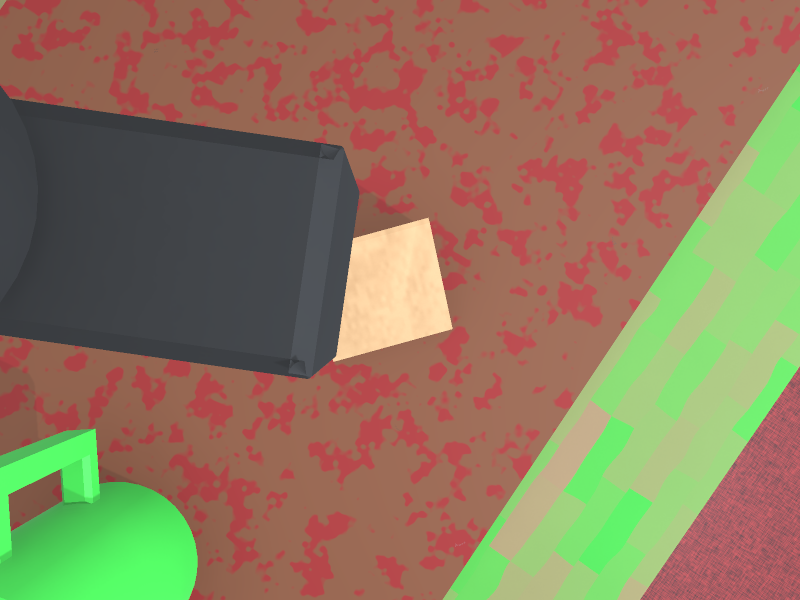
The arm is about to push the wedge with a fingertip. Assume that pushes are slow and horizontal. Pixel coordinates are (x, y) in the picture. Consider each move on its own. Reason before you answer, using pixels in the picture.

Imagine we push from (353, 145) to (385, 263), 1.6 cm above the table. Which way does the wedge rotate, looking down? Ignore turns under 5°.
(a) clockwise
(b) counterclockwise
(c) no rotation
Center of mass: (374, 280)
Looking along the push, its line passes 0.6 cm left of the center of mass.
Pushing on the left turns it clockwise.
Answer: a

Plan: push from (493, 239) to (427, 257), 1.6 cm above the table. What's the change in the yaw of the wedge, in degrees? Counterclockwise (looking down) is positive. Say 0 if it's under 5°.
Center of mass: (374, 280)
Looking along the push, its line passes 0.3 cm right of the center of mass.
That leaves almost no lever to turn it.
Answer: 0
